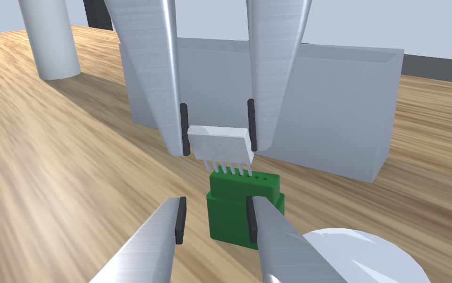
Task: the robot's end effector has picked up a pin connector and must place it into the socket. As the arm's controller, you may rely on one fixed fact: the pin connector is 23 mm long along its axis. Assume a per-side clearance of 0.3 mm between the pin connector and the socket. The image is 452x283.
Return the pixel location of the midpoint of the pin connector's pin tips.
[229, 172]

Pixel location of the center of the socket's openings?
[244, 175]

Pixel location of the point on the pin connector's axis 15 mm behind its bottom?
[221, 146]

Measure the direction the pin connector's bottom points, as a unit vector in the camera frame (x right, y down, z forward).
[0.22, 0.69, 0.69]

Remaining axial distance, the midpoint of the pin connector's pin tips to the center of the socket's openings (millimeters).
2.9 mm

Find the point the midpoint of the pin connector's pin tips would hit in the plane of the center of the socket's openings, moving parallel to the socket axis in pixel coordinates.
[230, 179]

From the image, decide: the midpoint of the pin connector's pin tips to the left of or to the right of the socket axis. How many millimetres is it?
5.7 mm left

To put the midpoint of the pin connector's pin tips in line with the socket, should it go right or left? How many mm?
5.7 mm right

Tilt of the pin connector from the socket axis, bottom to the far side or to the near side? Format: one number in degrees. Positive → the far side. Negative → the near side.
+20.0

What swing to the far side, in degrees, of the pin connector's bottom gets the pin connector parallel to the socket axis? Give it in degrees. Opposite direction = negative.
-20.0

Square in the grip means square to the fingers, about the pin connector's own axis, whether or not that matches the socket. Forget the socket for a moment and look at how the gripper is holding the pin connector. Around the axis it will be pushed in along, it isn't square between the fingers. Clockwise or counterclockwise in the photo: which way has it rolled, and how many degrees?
clockwise, 20.5 degrees

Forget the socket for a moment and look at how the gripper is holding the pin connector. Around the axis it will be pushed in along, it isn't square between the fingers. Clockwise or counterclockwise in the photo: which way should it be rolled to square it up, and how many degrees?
counterclockwise, 20.5 degrees

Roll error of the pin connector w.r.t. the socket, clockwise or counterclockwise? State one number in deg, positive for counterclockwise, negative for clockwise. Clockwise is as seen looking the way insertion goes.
+2.8

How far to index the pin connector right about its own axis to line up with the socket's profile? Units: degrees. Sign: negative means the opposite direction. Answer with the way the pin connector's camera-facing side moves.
-2.8

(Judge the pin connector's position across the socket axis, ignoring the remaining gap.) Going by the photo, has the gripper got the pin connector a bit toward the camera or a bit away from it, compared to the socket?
A bit toward the camera, 2.5 mm.

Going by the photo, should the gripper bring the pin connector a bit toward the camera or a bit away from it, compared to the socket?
A bit away from the camera, 2.5 mm.

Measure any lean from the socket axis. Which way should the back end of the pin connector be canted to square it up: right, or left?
It should be canted right.

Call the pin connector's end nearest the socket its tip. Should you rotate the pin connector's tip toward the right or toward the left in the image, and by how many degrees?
Toward the left, 9.3°
